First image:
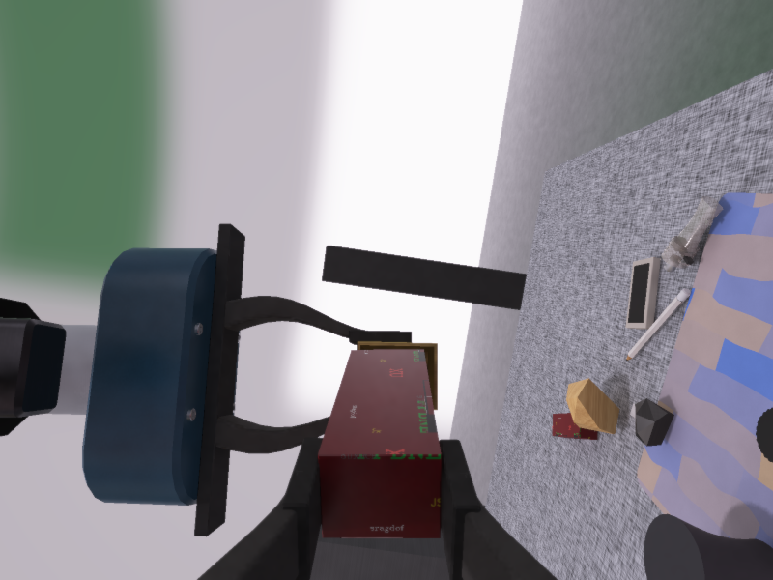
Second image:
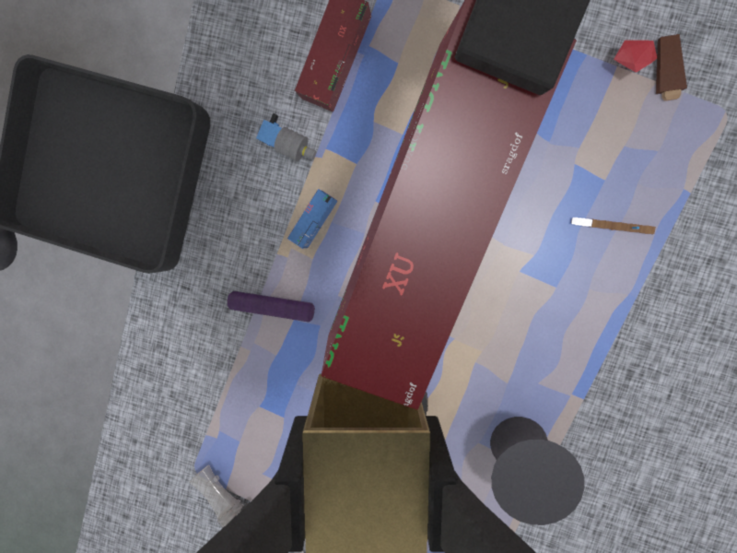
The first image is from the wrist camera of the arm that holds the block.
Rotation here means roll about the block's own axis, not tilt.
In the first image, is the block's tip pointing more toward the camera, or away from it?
away
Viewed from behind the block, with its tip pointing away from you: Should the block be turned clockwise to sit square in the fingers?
yes
